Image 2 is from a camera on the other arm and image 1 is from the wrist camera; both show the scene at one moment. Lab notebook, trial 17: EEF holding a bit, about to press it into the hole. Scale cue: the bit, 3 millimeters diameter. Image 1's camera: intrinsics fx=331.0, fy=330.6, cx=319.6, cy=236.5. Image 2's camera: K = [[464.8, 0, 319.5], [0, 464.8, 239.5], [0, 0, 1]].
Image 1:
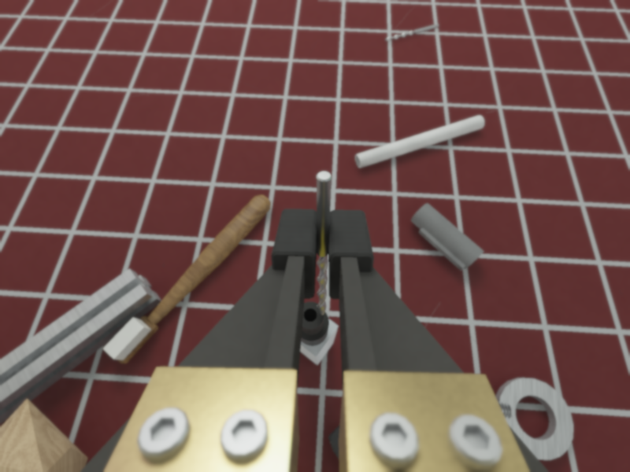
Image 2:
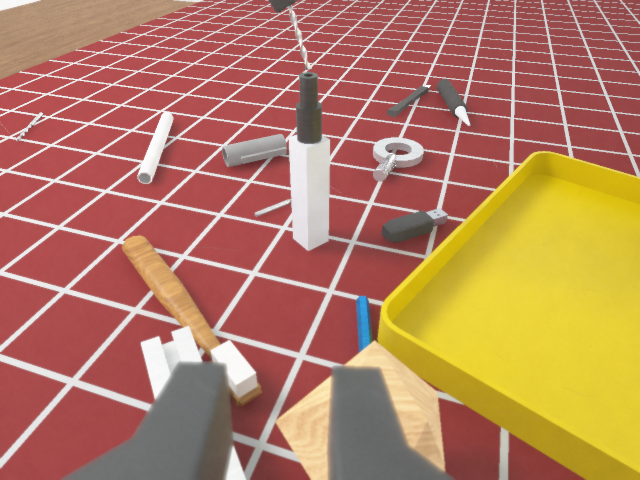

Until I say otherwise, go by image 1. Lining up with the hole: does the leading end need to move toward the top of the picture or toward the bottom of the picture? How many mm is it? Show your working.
Leading end at (321, 311), hole at (310, 315)
Gap along the axis ≈ 1.6 mm
Pushed straight in, it lands at (321, 311)
Its miss has a component of 3.1 px toward the top of the picture
Scale that way ≈ 3.11 px/mm
Offset = 3.1 / 3.11 = 1.0 mm
So: 1.0 mm down
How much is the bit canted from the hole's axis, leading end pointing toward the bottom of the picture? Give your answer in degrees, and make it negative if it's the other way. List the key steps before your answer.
Leading end at (321, 311)
50 mm back along its center line: (323, 192)
If it were straight, that would be at (322, 256)
The difference has a component of 68.6 px toward the top of the picture
At about 4.63 px/mm, that's 68.6 / 4.63 = 14.8 mm
Its top leans asin(14.8 / 50) = 17° that way, so its leading end points toward the bottom of the picture
So: +17
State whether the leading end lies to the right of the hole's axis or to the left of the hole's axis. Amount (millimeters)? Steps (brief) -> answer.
Leading end at (321, 311), hole at (310, 315)
Gap along the axis ≈ 1.6 mm
Pushed straight in, it lands at (321, 311)
Its miss has a component of 11.1 px to the right
Scale that way ≈ 3.09 px/mm
Offset = 11.1 / 3.09 = 3.6 mm
So: 3.6 mm right
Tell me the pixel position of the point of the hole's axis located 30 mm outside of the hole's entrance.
(306, 291)
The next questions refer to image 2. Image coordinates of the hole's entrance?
(308, 75)
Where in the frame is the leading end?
(308, 69)
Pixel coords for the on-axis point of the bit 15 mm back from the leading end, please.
(298, 36)
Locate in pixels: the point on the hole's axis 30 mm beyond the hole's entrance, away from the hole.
(307, 5)
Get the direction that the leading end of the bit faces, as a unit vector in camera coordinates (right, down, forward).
[0.28, 0.81, 0.52]
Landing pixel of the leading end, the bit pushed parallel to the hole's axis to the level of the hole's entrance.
(308, 72)
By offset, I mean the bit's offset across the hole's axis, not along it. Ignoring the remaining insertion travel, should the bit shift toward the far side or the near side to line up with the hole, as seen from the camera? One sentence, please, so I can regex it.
It should shift toward the near side.
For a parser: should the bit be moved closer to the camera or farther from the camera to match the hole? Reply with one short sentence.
It should be moved closer to the camera.
